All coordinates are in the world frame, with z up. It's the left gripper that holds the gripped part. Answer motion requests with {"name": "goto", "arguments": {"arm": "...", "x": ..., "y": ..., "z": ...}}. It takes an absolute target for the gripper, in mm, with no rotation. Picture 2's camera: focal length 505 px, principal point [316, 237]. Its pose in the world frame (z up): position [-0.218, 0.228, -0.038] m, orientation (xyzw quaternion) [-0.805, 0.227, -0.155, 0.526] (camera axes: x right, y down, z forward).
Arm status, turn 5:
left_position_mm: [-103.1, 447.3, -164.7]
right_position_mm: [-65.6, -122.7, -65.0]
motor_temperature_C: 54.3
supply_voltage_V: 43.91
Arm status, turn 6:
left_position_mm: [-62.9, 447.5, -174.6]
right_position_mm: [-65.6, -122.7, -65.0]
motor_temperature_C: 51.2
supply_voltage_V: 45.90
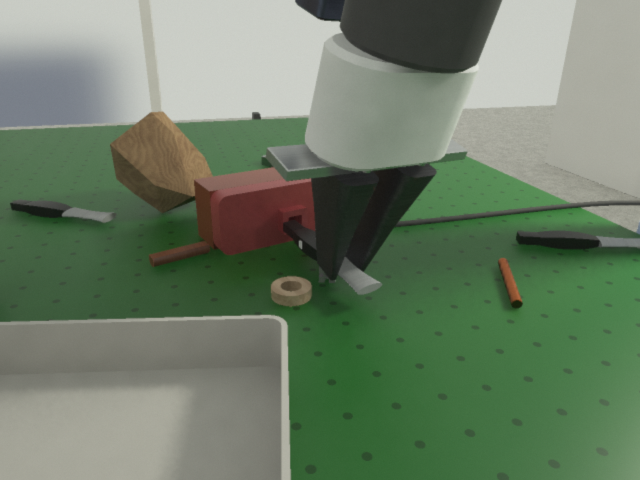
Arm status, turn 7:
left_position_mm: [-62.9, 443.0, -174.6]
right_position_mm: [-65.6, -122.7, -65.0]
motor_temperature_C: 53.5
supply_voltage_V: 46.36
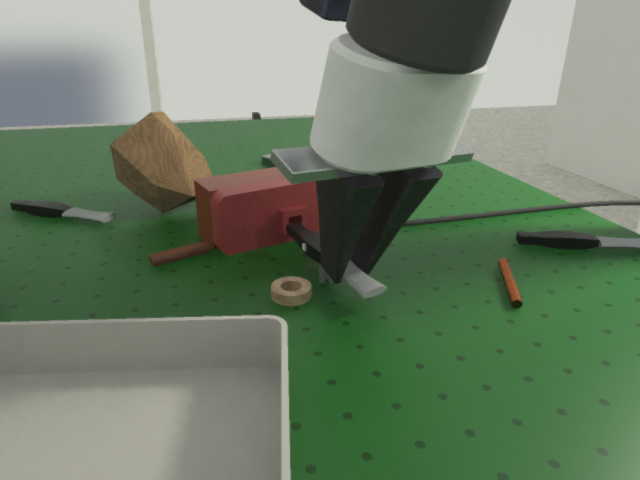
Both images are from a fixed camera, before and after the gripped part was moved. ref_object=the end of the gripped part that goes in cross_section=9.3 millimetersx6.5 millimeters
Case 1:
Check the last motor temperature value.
53.5 C
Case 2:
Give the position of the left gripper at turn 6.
[-62.9, 447.5, -174.6]
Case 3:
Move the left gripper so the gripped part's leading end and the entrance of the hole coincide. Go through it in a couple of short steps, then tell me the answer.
Now at [-62.9, 443.0, -174.6]
Move by [7.4, 8.2, 0.2]
x: -62.9 + 7.4 = -55.5
y: 443.0 + 8.2 = 451.2
z: -174.6 + 0.2 = -174.4
Answer: {"name": "goto", "arguments": {"arm": "left", "x": -55.5, "y": 451.2, "z": -174.4}}
